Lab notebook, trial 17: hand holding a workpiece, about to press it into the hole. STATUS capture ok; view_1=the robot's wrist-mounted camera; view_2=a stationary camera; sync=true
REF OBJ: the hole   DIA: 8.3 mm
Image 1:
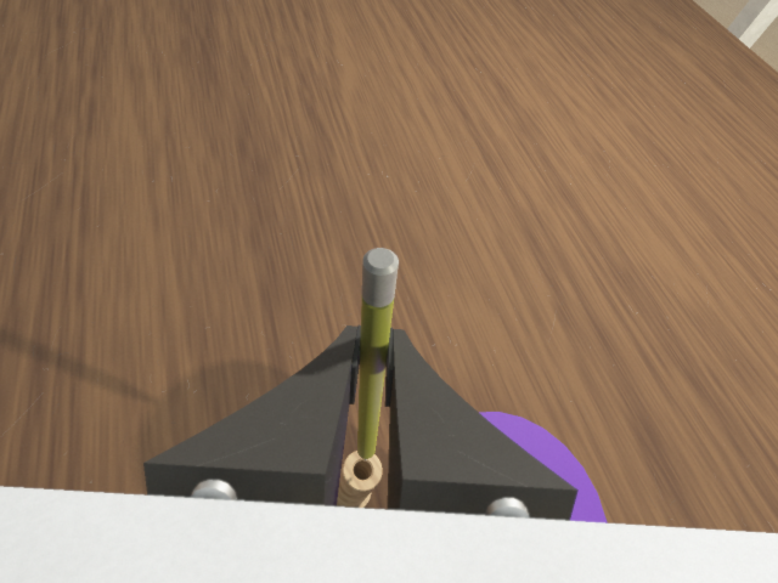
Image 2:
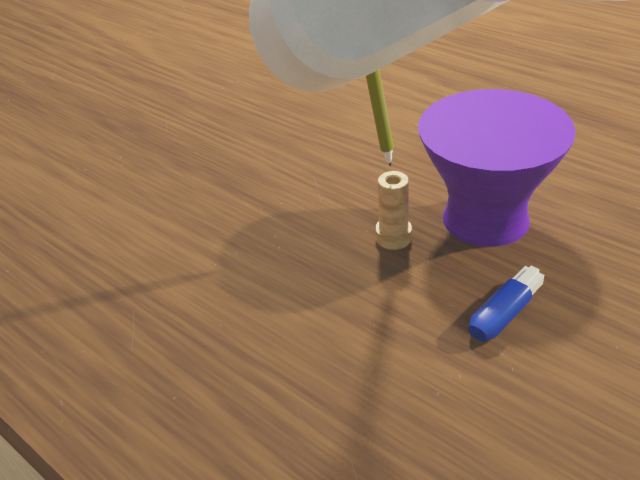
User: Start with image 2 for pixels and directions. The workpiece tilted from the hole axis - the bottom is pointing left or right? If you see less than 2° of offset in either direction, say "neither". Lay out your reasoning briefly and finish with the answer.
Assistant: Bottom at (390, 166)
50 mm back along its center line: (376, 91)
If it were straight, that would be at (389, 85)
The difference has a component of 13.6 px left
At about 1.95 px/mm, that's 13.6 / 1.95 = 7.0 mm
Its top leans asin(7.0 / 50) = 8° that way, so its bottom points right
=> Right

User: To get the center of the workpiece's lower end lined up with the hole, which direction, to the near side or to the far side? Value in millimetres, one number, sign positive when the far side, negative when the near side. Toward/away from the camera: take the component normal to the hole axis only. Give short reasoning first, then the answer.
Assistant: Image 2: bottom at (390, 166), hole at (393, 179)
Image 1: bottom at (365, 459), hole at (362, 469)
Let g be the gap along the axis, d the offset away from image 2's camera, and s the offset to the right in image 2
s ≈ -1.6 mm
In image 2 it looks 7.6 mm out along the axis: 0.81 g + 0.59 d = 7.6
In image 1 it looks 3.9 mm out along the axis: 0.3 g + 0.95 d - 0.07 s = 3.9
Solving: g = 8.4 mm, d = 1.3 mm
=> -1.3

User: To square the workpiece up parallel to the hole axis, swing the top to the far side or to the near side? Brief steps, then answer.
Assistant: If it were straight, the workpiece would be seen about 55° from end-on
It's seen about 51° from end-on
Its top leans 55 - 51 = 4° to the near side, so its bottom points to the far side
=> Far side

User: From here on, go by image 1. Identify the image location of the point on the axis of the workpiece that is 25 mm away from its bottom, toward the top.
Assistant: (367, 439)

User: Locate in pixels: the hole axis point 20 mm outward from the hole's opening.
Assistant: (371, 456)

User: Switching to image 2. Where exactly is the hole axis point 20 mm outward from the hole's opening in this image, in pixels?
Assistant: (393, 150)

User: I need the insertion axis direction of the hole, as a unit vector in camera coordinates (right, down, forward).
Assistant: [0.07, 0.76, 0.65]

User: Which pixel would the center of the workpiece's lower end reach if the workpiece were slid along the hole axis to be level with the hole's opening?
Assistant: (390, 178)

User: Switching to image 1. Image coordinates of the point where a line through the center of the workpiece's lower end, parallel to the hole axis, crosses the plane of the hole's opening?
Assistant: (362, 465)

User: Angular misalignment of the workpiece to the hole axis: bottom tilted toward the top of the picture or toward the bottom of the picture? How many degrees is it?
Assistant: 1° down

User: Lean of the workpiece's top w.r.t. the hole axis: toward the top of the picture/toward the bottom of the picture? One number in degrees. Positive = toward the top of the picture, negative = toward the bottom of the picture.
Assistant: 1
